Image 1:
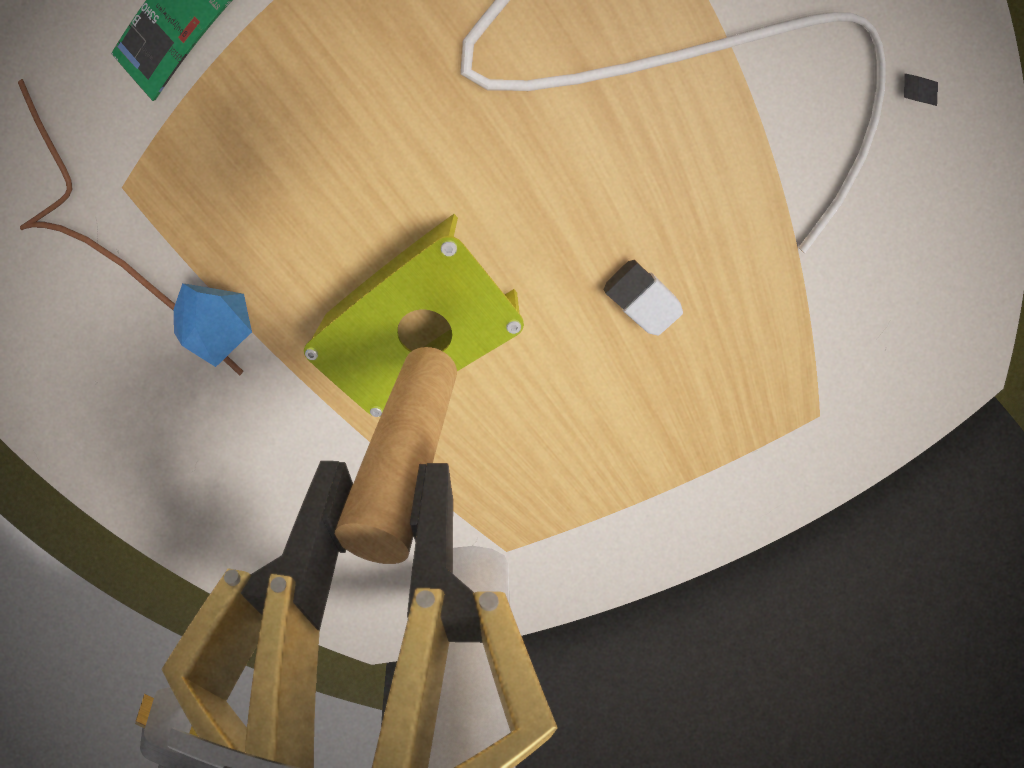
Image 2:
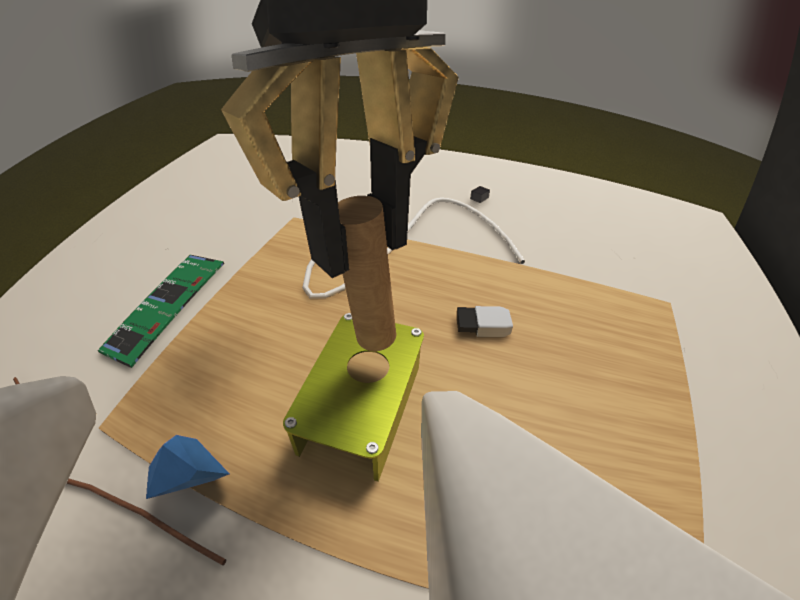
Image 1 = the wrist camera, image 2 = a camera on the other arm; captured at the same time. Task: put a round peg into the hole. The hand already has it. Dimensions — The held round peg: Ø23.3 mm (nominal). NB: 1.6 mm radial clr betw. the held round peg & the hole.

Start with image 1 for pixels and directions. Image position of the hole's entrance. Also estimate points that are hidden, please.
(424, 333)
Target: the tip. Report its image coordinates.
(430, 369)
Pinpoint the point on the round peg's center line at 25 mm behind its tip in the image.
(416, 408)
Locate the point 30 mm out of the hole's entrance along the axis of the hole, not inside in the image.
(416, 372)
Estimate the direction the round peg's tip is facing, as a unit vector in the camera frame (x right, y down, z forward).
[0.09, -0.63, 0.77]
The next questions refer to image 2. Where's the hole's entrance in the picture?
(368, 366)
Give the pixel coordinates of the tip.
(376, 335)
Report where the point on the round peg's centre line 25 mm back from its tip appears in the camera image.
(371, 305)
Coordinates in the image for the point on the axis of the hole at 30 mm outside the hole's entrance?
(366, 332)
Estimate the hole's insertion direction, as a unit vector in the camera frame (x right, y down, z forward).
[-0.03, 0.75, 0.66]
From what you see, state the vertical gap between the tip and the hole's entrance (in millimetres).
25.7
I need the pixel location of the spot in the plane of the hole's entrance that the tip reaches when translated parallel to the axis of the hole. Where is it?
(376, 364)
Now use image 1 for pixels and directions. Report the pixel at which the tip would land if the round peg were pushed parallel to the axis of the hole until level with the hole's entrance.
(436, 337)
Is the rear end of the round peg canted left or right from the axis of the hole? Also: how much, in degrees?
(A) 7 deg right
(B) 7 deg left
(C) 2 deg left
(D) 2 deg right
B
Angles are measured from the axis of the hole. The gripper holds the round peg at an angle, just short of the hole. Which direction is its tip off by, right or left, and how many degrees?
Right, 7 degrees
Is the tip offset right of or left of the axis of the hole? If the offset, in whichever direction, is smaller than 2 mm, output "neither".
Right
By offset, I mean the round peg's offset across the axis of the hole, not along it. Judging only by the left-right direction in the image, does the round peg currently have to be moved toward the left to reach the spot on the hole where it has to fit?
Yes
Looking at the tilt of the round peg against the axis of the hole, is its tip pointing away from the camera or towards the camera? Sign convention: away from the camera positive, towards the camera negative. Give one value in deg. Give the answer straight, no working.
-2
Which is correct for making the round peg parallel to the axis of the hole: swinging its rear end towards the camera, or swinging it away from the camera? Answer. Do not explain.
Towards
